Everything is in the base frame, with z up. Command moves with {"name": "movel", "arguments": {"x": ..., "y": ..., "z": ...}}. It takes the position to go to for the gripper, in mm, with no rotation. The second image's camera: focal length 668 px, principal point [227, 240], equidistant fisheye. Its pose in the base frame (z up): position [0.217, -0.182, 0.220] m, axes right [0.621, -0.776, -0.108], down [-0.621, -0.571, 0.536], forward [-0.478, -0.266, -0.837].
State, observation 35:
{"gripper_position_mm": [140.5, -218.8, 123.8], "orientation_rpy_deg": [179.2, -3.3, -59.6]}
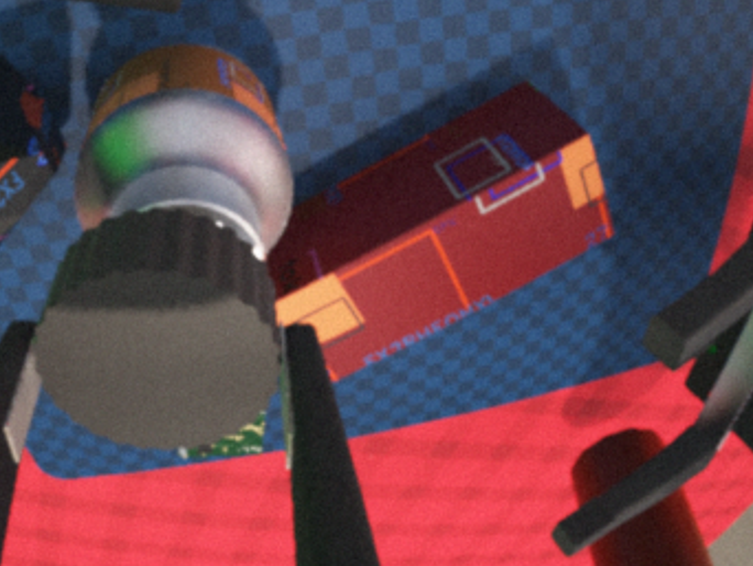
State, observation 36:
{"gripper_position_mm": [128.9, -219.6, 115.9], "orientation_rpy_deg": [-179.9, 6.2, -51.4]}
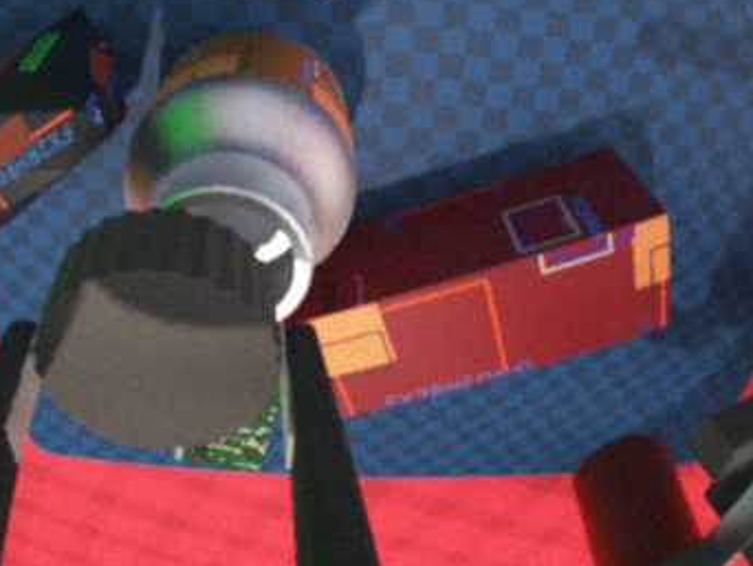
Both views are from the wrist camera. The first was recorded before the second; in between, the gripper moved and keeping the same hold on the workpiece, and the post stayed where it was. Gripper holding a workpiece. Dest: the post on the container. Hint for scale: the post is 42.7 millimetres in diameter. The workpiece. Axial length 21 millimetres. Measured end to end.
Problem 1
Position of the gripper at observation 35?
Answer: [140.5, -218.8, 123.8]
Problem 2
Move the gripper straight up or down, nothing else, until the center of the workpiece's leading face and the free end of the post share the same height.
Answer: {"name": "movel", "arguments": {"x": 128.9, "y": -219.6, "z": 101.0}}
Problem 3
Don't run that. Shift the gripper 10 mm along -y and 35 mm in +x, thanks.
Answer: {"name": "movel", "arguments": {"x": 163.9, "y": -229.6, "z": 115.9}}
